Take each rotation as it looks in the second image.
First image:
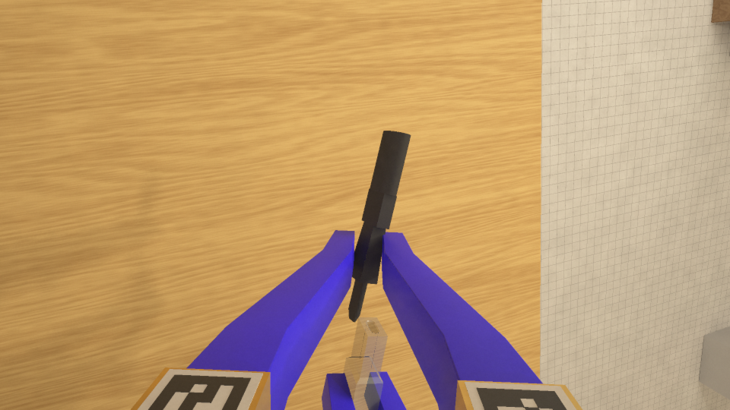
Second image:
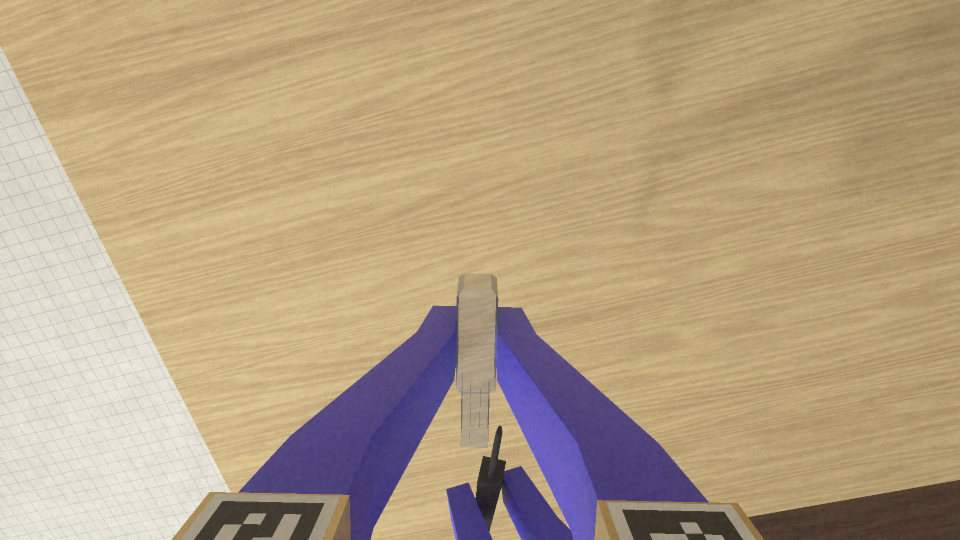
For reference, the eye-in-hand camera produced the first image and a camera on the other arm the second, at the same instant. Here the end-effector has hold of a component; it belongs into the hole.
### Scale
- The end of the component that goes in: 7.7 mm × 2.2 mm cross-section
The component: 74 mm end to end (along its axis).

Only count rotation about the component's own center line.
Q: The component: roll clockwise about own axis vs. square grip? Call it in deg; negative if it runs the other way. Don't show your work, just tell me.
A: 28.3

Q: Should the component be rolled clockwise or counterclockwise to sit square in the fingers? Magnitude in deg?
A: counterclockwise, 28.3°
